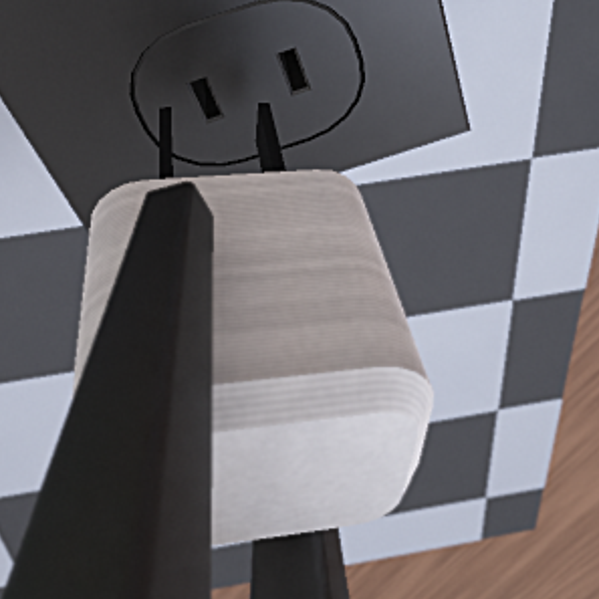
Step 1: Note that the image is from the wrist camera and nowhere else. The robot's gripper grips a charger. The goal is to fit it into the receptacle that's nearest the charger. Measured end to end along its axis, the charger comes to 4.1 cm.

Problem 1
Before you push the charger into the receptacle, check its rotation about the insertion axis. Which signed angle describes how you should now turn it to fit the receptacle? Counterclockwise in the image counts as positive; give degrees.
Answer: +21.1°

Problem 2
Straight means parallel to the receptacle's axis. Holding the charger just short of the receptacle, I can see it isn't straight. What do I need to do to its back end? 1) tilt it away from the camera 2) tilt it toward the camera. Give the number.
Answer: 1

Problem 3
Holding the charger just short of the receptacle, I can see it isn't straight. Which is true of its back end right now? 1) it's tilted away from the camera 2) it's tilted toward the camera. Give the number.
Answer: 2

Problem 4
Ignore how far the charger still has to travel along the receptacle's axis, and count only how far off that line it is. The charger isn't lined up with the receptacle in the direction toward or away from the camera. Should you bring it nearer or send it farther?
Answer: Nearer

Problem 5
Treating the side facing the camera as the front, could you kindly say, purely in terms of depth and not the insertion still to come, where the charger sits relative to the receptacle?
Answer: Behind it

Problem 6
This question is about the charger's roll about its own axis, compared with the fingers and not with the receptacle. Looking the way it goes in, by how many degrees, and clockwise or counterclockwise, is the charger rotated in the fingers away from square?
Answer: It's rotated 24.6° clockwise away from square.

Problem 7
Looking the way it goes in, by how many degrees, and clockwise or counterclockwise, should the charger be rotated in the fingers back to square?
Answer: It should be rotated 24.6° counterclockwise back to square.

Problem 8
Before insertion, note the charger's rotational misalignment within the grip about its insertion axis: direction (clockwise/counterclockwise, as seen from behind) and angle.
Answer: Clockwise, 24.6°

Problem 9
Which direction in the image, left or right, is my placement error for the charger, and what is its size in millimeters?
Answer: Left, 5.3 mm

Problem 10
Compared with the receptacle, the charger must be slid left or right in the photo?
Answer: Right

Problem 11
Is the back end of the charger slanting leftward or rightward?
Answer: It slants rightward.

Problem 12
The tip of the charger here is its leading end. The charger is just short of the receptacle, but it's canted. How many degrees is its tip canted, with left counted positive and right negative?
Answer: +1.8°

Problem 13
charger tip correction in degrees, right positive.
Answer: 1.8
